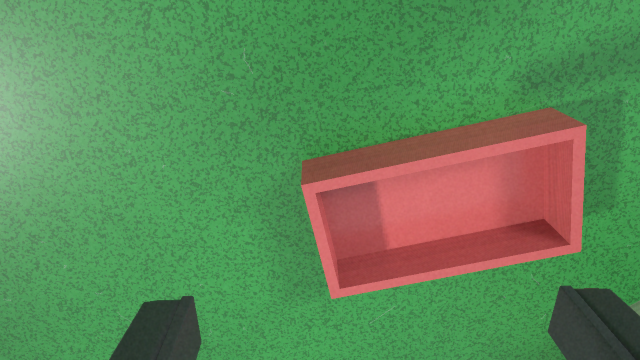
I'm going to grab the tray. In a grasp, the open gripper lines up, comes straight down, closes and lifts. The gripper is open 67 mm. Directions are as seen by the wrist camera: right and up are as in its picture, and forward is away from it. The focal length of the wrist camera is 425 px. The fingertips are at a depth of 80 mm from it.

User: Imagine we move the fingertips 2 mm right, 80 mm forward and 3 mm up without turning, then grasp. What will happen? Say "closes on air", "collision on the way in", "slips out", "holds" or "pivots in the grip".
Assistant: holds

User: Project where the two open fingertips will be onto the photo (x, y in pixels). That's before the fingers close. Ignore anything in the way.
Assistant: [265, 240] and [442, 235]
